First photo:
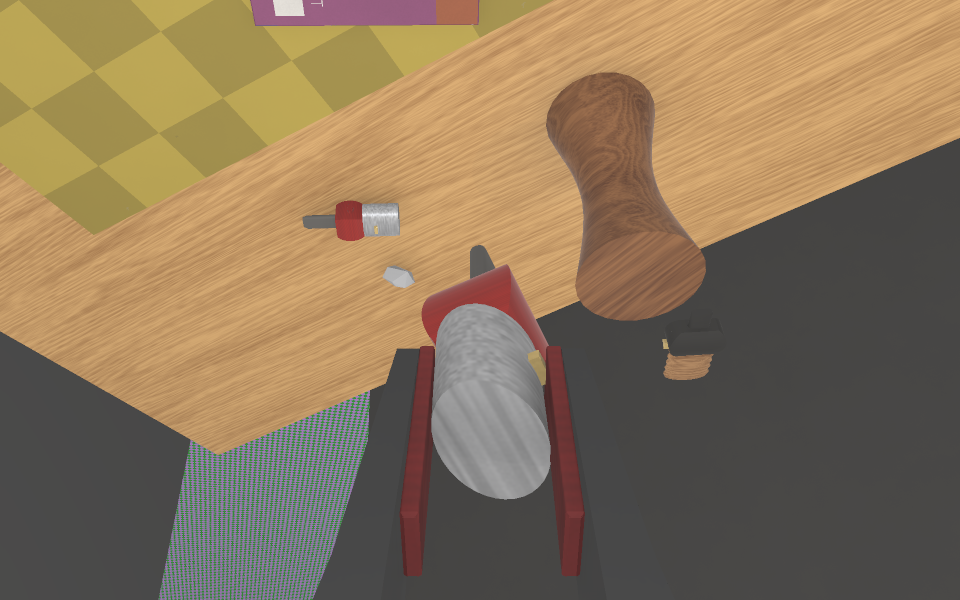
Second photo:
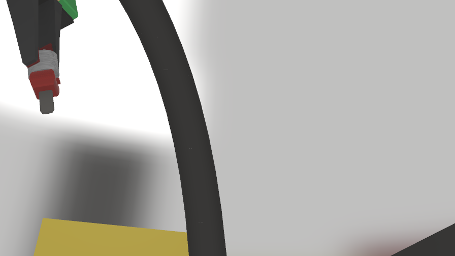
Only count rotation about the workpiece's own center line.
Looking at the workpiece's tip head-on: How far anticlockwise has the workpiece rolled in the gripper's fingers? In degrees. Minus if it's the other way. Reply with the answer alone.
-25
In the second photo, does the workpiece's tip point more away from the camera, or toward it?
toward
